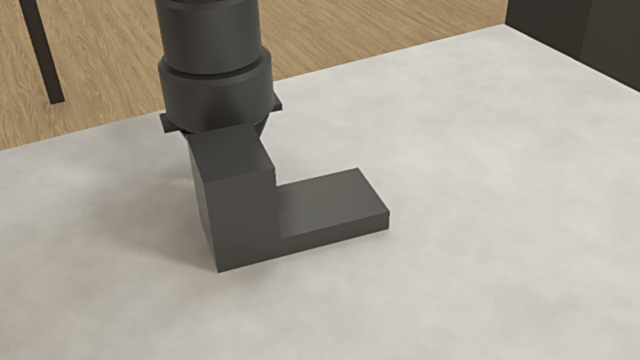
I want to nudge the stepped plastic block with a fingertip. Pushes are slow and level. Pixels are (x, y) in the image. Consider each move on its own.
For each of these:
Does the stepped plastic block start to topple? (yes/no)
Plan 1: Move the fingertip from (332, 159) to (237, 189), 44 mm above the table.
no
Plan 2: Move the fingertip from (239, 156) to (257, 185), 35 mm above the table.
no
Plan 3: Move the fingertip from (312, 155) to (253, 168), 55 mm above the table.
no
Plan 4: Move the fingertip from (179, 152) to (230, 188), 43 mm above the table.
no
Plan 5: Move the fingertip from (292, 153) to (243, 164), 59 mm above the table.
no
